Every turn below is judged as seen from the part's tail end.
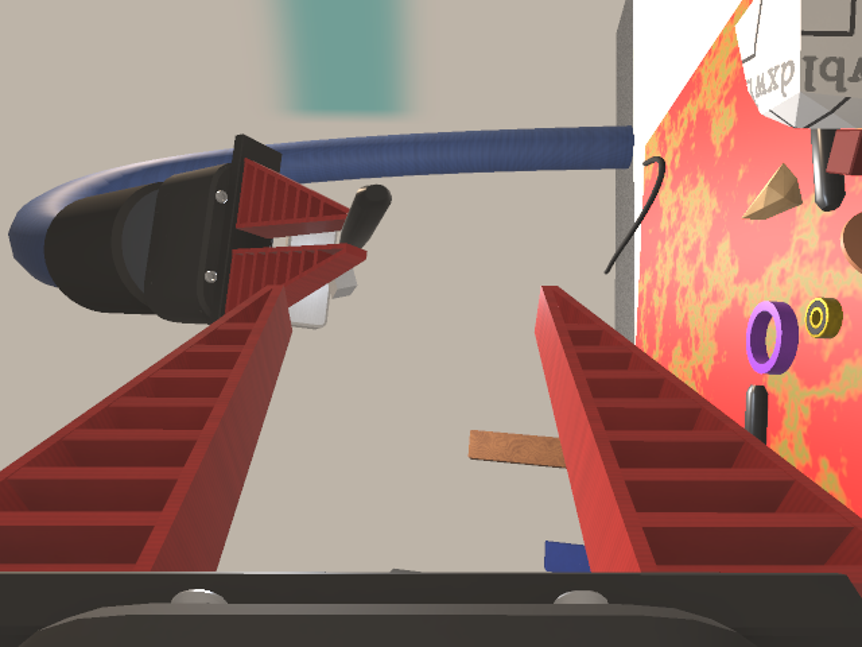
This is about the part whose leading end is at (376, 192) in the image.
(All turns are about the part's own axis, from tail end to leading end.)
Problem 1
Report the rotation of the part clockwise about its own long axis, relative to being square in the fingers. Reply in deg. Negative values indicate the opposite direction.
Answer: 20
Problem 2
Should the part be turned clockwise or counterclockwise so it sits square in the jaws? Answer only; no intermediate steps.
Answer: Counterclockwise
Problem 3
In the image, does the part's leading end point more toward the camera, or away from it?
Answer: Toward
